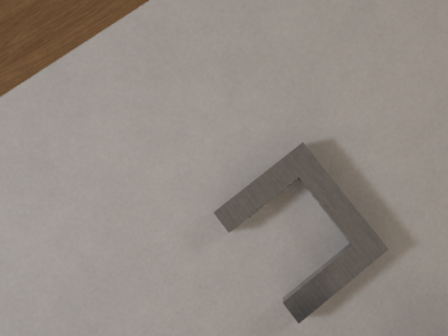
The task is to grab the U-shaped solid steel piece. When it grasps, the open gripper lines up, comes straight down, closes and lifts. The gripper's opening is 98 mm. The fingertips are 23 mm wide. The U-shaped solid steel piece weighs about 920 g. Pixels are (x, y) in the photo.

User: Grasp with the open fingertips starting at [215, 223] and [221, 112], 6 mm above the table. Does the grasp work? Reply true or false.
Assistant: false
